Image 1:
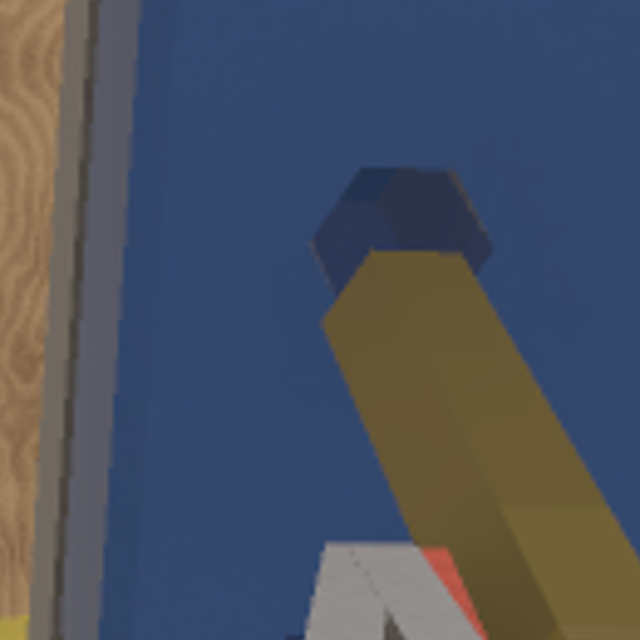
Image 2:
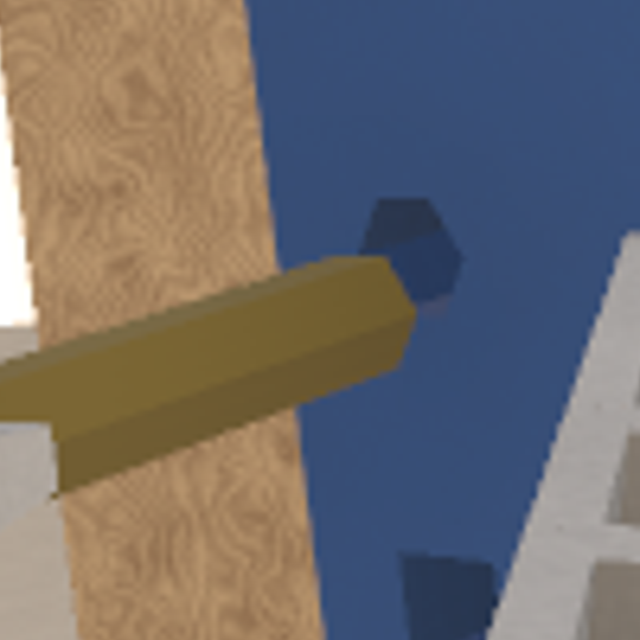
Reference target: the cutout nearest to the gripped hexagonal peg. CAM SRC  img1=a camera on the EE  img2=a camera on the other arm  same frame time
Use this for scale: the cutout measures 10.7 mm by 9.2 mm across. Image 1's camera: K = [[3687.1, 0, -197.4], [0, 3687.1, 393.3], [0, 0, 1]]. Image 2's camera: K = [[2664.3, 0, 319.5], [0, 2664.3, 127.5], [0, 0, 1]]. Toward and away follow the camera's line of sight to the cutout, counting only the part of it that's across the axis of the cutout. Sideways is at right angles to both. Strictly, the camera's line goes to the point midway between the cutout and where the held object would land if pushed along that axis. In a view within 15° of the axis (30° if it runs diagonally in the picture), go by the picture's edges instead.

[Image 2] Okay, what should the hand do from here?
Move the gripped hexagonal peg 3 mm up in the image and 1 mm toward the camera. Then guide it straight in.

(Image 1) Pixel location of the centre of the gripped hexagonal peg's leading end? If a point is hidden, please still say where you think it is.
(408,322)

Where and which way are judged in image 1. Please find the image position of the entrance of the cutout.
(401,246)

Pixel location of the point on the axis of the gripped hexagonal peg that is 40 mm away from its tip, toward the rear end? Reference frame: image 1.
(536,579)

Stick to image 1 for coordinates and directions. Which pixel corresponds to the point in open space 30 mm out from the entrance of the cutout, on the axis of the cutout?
(489,412)

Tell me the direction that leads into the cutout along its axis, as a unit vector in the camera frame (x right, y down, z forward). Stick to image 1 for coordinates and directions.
[0.01, -0.31, 0.95]

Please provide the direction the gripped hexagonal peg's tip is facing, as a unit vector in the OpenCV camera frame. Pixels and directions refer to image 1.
[0.01, -0.31, 0.95]

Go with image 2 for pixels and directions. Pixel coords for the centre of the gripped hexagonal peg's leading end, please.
(371,309)

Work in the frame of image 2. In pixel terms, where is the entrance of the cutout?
(409,258)

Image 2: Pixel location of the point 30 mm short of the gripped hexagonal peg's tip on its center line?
(95,405)

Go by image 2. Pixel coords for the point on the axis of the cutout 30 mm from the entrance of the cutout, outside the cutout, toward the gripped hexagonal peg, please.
(144,345)

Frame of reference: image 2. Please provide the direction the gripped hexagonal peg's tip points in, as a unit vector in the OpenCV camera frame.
[0.64, -0.17, 0.75]

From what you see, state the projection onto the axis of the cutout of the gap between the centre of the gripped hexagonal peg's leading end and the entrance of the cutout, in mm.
5 mm

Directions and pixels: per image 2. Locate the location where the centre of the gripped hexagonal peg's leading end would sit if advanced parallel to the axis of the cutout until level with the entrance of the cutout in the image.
(412,295)

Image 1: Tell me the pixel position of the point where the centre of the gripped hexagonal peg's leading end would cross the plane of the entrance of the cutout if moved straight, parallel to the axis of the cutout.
(395,296)
